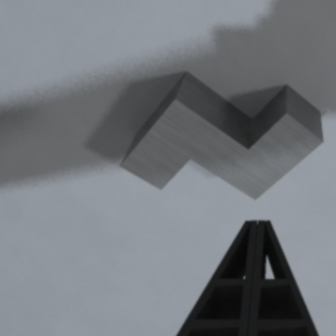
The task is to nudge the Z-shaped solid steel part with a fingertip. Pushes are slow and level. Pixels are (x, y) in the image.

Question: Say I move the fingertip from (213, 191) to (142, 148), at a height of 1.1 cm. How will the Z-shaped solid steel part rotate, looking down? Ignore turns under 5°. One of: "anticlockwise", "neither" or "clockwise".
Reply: clockwise
